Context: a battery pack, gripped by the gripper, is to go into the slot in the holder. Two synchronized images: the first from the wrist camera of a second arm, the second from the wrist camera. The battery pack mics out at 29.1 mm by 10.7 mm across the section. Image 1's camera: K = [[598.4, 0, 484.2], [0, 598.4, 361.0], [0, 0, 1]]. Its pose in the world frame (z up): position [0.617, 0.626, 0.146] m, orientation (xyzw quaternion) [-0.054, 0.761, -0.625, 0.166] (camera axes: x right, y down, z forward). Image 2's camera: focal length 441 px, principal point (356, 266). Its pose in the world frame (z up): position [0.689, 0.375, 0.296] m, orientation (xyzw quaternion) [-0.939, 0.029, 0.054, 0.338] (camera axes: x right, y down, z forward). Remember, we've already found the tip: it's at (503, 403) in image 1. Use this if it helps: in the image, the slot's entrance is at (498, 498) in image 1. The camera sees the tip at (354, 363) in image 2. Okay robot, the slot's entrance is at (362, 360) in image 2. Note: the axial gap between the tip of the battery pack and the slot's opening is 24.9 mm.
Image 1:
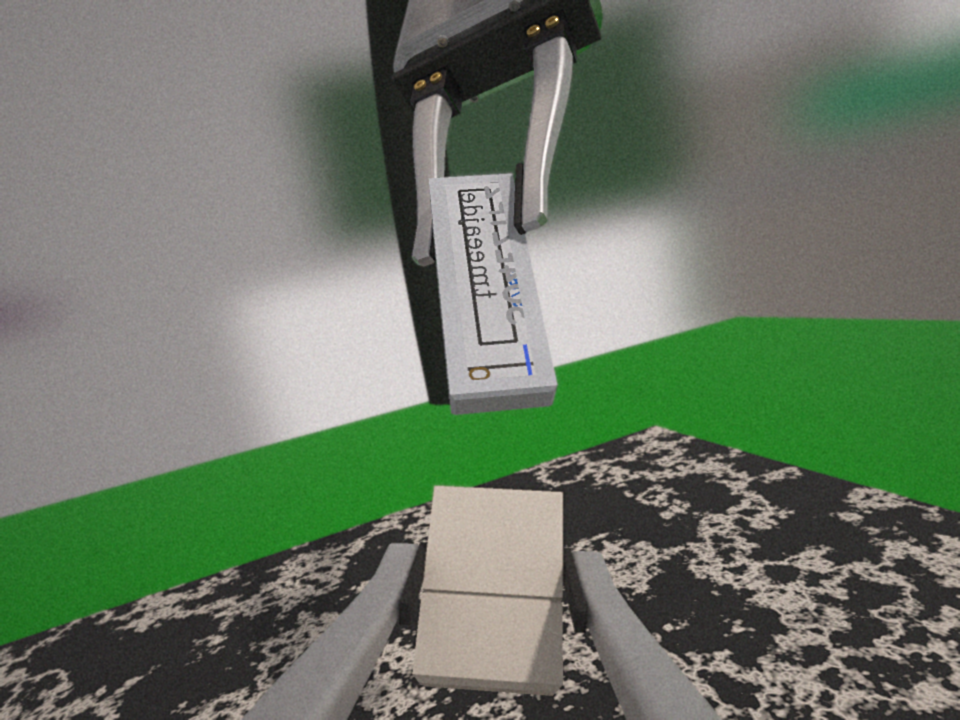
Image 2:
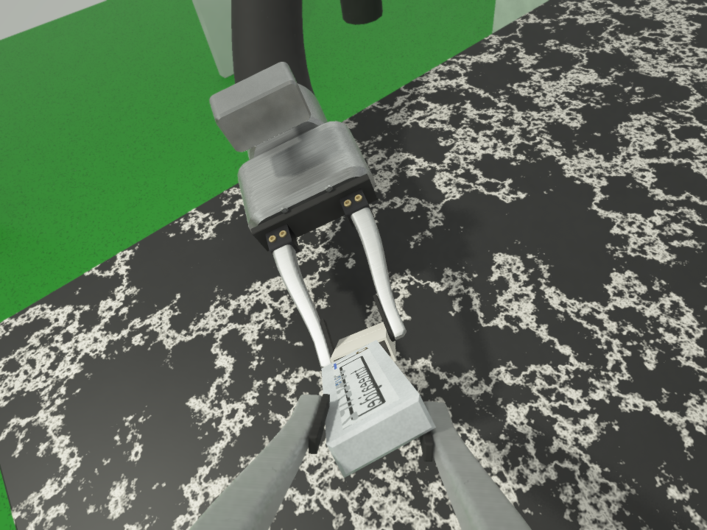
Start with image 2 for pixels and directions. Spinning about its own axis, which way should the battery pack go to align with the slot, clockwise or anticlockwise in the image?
It should go clockwise.

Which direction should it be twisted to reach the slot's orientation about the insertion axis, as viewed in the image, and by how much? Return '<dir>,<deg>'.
clockwise,4

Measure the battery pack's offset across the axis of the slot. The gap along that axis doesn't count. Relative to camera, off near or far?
Near

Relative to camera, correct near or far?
Far

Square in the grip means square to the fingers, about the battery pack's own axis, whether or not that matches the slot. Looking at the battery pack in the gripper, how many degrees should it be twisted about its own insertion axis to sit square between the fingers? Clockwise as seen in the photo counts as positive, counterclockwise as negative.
29°

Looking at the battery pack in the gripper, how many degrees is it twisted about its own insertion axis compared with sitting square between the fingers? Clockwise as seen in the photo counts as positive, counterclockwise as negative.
-29°

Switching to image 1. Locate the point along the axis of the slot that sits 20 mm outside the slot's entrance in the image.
(502, 429)

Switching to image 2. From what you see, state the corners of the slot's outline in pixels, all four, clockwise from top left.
(333, 360), (384, 340), (392, 359), (341, 379)

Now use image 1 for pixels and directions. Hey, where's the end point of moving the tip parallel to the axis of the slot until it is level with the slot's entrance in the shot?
(498, 489)

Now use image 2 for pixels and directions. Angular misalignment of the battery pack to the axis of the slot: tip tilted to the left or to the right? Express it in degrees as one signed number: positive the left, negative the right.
9

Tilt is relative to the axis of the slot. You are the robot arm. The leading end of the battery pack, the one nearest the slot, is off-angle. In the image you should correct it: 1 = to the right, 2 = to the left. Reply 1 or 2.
1

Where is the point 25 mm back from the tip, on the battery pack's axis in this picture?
(359, 377)

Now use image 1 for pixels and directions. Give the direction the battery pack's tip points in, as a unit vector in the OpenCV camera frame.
[0.12, 0.84, -0.54]

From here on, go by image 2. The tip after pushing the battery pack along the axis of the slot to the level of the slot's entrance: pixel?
(357, 349)

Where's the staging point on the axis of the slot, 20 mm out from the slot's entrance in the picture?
(360, 372)

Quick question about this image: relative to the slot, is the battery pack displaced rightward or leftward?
It's displaced leftward.

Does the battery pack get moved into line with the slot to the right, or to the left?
right

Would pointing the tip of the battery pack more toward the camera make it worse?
No

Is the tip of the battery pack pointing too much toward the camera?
No

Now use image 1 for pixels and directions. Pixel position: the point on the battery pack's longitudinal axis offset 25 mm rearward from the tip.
(492, 329)
